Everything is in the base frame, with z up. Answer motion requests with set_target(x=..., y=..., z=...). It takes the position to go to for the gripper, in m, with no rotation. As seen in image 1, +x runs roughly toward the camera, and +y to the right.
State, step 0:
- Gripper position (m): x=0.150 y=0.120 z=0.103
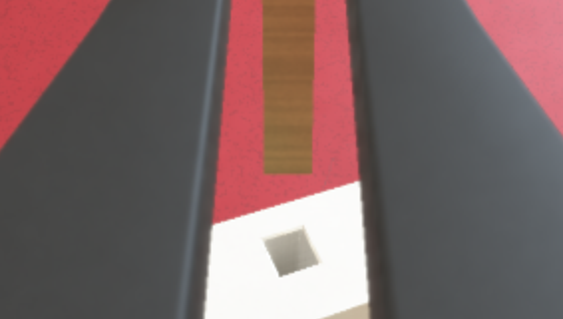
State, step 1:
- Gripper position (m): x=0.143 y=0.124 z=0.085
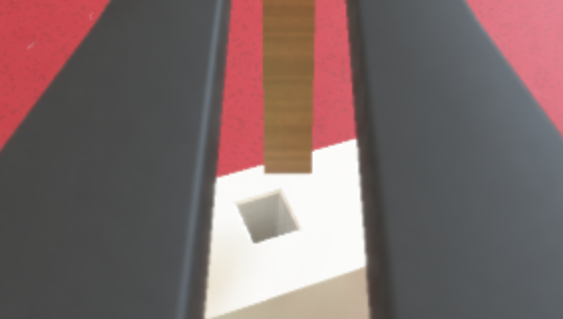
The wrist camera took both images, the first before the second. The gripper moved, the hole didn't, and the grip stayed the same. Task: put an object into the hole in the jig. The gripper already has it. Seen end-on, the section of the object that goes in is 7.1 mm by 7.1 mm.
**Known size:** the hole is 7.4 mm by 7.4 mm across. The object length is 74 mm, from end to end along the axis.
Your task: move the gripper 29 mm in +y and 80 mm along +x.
set_target(x=0.223, y=0.153, z=0.085)
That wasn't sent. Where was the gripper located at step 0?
x=0.150 y=0.120 z=0.103
